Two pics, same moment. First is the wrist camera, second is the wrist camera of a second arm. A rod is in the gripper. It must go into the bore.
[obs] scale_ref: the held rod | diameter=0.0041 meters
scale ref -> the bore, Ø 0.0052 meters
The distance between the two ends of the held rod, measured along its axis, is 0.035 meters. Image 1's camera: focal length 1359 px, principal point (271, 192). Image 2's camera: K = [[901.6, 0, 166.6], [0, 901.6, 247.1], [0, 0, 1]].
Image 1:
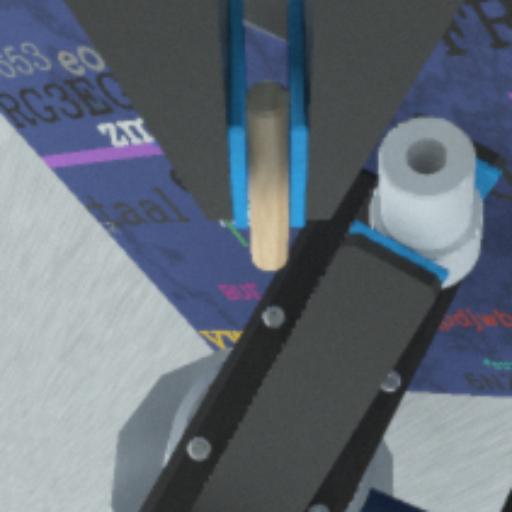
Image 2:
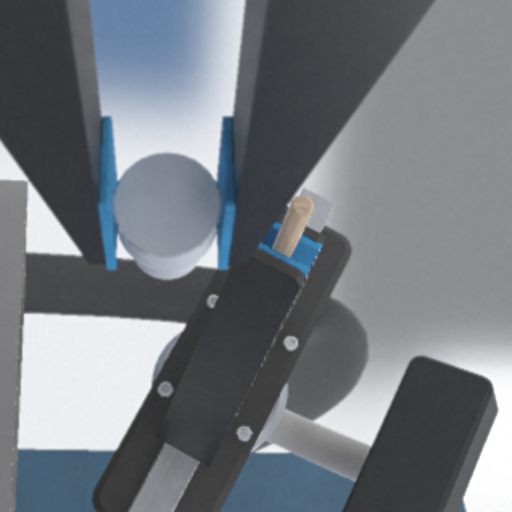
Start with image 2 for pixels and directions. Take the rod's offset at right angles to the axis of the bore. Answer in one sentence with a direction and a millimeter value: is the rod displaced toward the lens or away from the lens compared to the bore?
It is displaced 15 mm away from the lens.

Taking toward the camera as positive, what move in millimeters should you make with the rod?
15 mm

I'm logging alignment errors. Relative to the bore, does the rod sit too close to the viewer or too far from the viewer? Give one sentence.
It sits too far from the viewer.

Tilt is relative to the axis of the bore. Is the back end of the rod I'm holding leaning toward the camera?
Yes.

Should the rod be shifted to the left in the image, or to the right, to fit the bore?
It should be shifted to the left.

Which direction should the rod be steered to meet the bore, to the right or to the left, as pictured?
It should be steered to the left.
